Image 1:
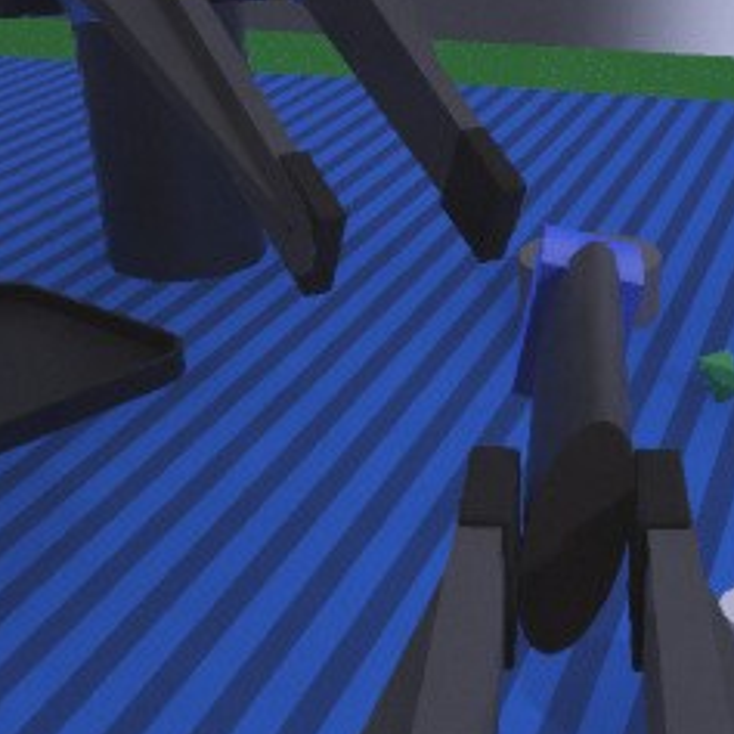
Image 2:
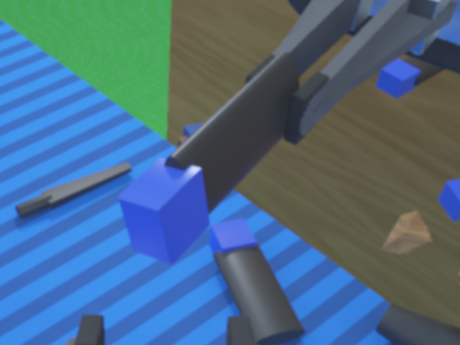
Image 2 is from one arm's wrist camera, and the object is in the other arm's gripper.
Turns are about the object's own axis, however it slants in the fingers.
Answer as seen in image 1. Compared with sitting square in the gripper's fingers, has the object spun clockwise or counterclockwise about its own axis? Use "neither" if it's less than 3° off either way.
clockwise
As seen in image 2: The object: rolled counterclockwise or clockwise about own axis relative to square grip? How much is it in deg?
counterclockwise, 13°
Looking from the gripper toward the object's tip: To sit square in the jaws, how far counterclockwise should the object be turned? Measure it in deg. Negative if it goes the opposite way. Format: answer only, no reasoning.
+13
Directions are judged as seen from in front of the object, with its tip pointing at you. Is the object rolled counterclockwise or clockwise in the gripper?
counterclockwise
